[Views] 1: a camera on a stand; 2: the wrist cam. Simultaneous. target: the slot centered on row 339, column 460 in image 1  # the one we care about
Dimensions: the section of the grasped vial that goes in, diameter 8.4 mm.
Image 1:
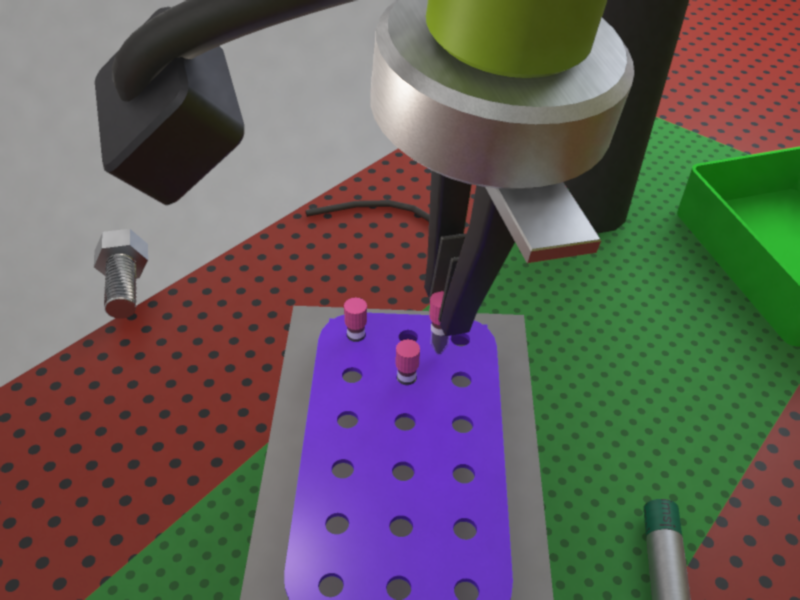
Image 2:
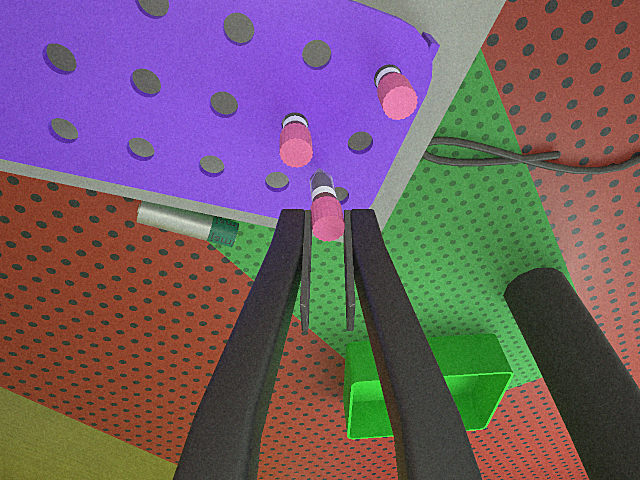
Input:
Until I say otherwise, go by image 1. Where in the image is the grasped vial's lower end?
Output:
(438, 353)
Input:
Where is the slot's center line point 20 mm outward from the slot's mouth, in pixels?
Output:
(463, 309)
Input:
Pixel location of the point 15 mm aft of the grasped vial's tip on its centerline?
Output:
(440, 331)
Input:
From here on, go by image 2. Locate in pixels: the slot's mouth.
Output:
(337, 196)
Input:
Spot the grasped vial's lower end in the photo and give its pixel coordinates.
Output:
(319, 170)
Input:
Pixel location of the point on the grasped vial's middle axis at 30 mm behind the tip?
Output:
(327, 219)
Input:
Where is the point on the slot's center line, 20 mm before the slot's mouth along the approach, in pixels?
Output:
(342, 228)
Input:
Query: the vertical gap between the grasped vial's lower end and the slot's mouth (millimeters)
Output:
1.4 mm
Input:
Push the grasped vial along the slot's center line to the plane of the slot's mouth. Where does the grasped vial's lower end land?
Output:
(319, 168)
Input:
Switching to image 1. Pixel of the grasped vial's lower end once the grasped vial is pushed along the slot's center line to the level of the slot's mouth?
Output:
(438, 355)
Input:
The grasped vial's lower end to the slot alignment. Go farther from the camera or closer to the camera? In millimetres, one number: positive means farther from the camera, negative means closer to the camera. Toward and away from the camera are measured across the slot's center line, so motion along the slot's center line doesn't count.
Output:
+12.0
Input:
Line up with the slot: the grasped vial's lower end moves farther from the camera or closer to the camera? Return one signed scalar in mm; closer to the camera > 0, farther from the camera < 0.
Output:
-12.0
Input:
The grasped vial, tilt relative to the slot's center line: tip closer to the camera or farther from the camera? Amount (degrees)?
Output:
Closer, 1.2°
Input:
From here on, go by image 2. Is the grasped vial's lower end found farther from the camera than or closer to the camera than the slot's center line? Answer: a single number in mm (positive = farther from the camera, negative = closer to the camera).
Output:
-14.1
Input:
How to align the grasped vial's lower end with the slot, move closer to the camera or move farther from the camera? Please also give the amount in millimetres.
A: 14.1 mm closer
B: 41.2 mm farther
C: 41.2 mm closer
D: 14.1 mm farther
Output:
D
